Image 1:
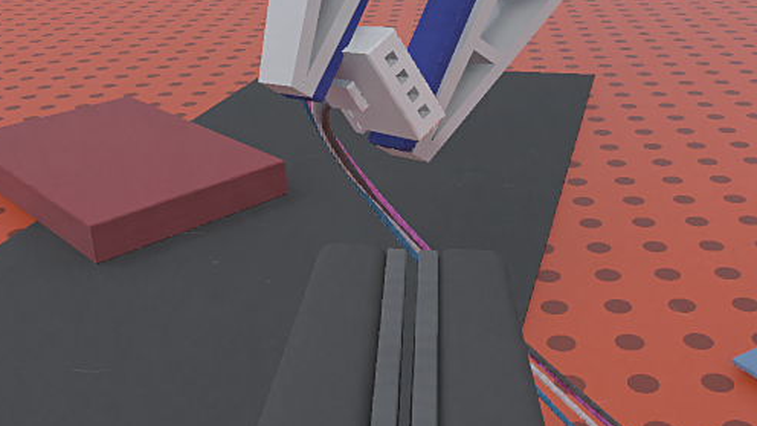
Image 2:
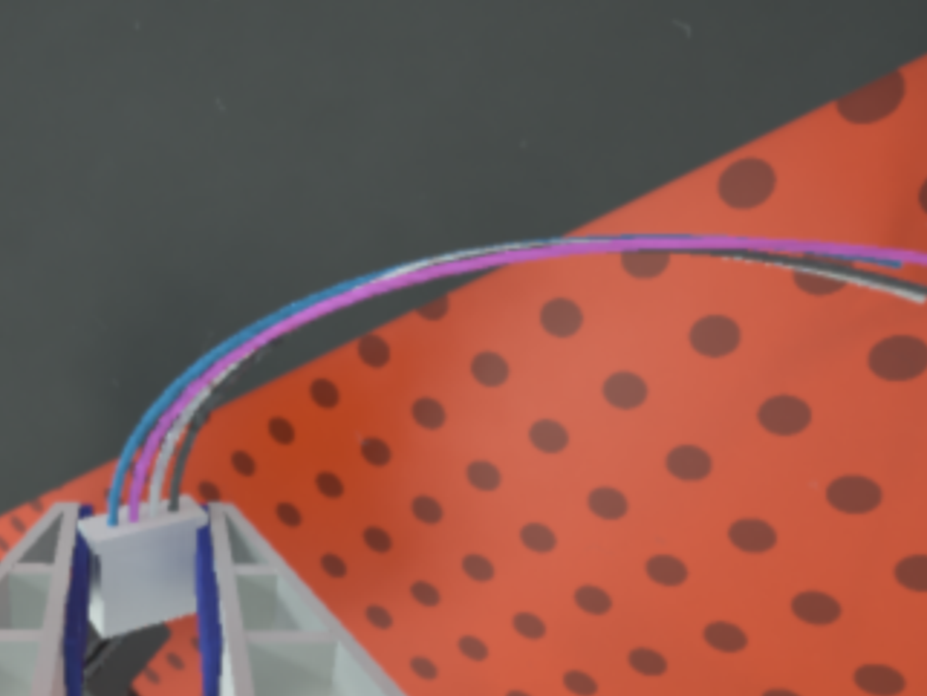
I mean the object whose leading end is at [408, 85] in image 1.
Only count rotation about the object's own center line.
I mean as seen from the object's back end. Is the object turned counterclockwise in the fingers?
Yes
